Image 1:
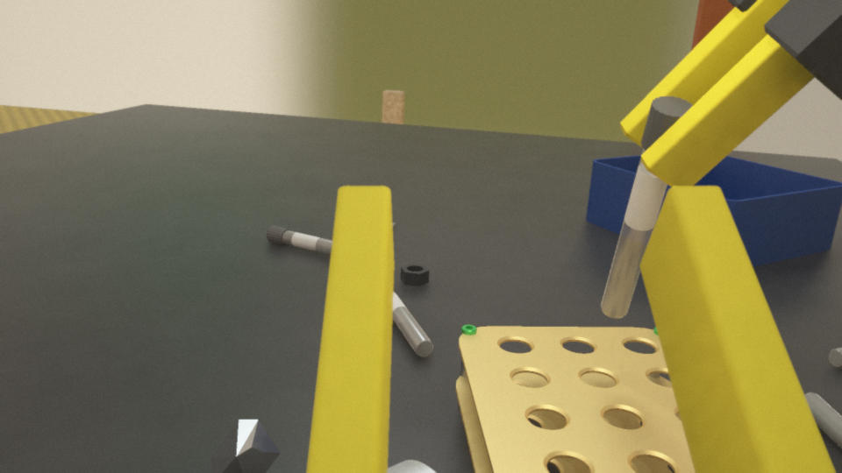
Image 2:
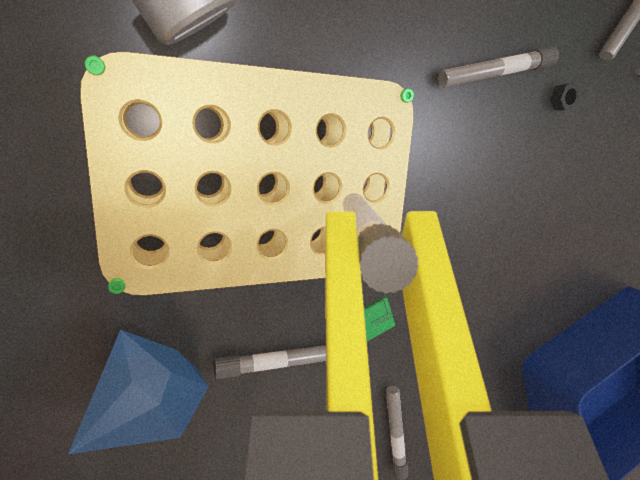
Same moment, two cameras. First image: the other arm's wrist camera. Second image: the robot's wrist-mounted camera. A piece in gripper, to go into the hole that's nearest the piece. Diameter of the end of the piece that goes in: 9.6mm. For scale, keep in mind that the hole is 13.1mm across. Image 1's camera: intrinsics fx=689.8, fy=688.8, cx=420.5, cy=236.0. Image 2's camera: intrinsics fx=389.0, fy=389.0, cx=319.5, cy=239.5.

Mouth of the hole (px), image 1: [598, 377]
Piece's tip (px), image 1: [613, 309]
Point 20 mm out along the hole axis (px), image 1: [605, 328]
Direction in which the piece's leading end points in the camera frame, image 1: [-0.02, 0.77, 0.64]
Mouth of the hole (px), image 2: [327, 188]
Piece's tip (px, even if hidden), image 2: [353, 204]
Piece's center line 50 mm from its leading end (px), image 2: [368, 230]
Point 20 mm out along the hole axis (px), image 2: [345, 195]
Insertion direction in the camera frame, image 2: [-0.37, -0.28, 0.89]
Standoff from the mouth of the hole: 27.4 mm
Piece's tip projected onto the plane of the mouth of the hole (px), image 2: [328, 192]
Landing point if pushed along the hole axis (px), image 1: [604, 376]
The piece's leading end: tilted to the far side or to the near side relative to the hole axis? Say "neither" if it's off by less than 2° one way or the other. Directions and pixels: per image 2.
Far side
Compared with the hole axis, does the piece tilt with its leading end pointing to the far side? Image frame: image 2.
Yes
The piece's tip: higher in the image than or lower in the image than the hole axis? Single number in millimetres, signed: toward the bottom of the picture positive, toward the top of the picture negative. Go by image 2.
1.9
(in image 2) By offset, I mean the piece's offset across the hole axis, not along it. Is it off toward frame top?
No
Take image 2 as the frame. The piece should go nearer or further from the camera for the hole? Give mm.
Nearer, 1.1 mm.
